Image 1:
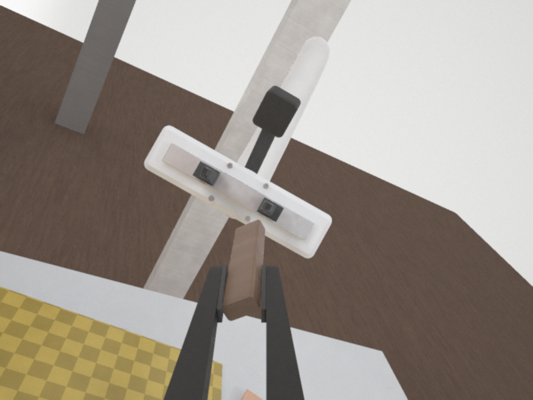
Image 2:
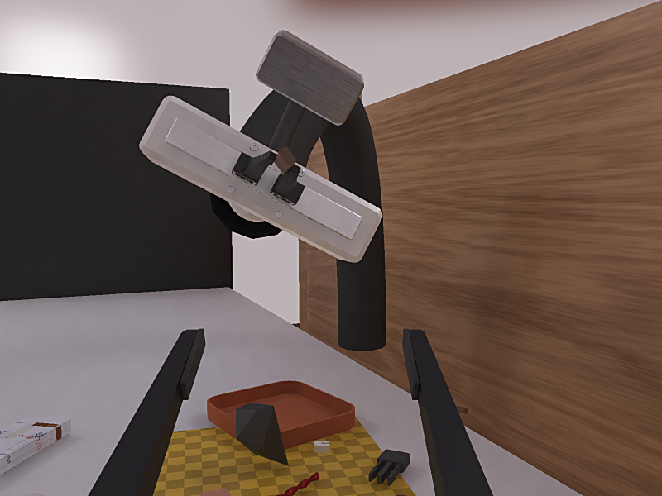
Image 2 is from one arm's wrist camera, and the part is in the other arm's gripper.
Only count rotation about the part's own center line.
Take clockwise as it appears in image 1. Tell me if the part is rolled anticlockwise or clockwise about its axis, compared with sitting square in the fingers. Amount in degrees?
25.7° anticlockwise
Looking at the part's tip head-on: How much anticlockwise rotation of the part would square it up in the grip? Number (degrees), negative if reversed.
+25.7
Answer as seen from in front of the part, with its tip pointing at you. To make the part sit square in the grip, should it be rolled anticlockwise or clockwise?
Anticlockwise
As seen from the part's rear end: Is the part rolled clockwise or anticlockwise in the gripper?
Anticlockwise
